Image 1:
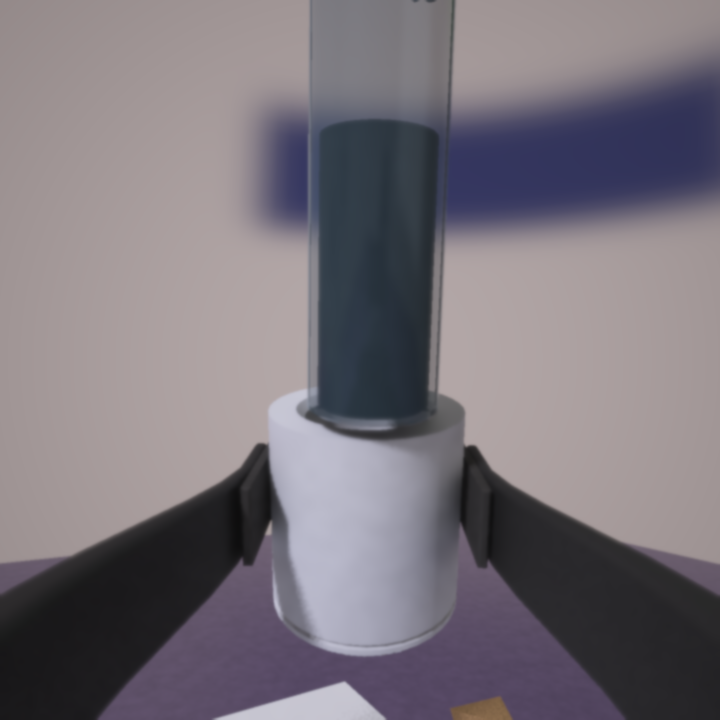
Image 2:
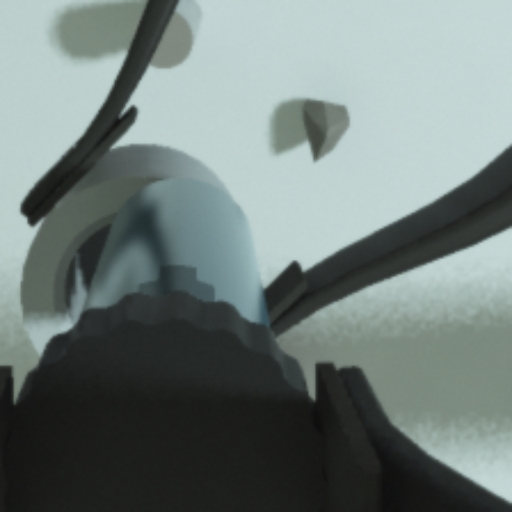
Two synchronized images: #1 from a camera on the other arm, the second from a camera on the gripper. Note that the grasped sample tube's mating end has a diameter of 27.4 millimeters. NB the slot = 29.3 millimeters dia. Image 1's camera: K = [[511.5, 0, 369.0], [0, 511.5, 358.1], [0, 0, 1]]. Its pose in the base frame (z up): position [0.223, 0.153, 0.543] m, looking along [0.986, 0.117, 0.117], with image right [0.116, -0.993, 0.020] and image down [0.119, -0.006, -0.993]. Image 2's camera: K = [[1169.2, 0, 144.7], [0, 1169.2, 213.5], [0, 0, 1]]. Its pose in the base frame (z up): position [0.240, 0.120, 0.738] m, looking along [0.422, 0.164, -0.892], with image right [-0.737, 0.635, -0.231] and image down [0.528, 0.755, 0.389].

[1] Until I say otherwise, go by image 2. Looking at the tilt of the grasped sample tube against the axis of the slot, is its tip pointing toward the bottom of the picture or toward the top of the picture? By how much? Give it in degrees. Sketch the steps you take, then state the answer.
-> Tip at (181, 249)
50 mm back along its center line: (174, 330)
If it were straight, that would be at (187, 324)
The difference has a component of 6.8 px toward the bottom of the picture
At about 6.65 px/mm, that's 6.8 / 6.65 = 1.0 mm
Its rear end leans asin(1.0 / 50) = 1° that way, so its tip points toward the top of the picture
Final answer: 1° up

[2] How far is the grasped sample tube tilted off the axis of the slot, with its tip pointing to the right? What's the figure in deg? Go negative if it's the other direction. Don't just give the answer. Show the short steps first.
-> Tip at (181, 249)
50 mm back along its center line: (174, 330)
If it were straight, that would be at (187, 324)
The difference has a component of 12.7 px to the left
At about 6.9 px/mm, that's 12.7 / 6.9 = 1.8 mm
Its rear end leans asin(1.8 / 50) = 2° that way, so its tip points to the right
Final answer: 2

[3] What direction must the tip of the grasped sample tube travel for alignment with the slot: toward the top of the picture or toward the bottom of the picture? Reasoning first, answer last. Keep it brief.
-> Tip at (181, 249), slot at (140, 295)
Gap along the axis ≈ 2.9 mm
Pushed straight in, it lands at (180, 245)
Its miss has a component of 49.4 px toward the top of the picture
Scale that way ≈ 5.12 px/mm
Offset = 49.4 / 5.12 = 9.6 mm
Final answer: down
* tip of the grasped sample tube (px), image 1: (372, 410)
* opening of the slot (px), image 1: (366, 406)
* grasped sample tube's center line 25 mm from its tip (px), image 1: (375, 291)
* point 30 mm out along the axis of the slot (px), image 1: (368, 278)
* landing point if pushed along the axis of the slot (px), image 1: (372, 423)
